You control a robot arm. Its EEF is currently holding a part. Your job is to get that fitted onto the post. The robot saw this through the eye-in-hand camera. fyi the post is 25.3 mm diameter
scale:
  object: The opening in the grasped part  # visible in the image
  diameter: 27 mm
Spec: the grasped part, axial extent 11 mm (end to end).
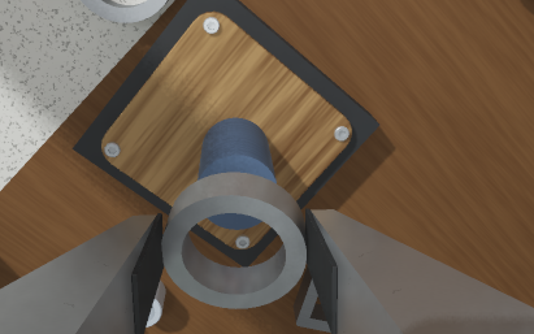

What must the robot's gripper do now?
Swing the part's tail end 6° to the right and 10° toward the viewer, pivoting on its leading end. Shift the part 1.5 mm toward the viewer. Then push it straight on.
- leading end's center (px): (237, 229)
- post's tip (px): (237, 193)
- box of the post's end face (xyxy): [196, 155, 277, 229]
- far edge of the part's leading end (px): (239, 281)
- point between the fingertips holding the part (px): (235, 236)
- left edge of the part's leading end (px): (169, 228)
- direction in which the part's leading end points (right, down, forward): [0.02, -0.50, 0.87]
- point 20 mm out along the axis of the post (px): (238, 222)
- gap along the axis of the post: 21.1 mm
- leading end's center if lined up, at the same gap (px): (238, 224)
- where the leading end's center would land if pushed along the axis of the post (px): (236, 198)
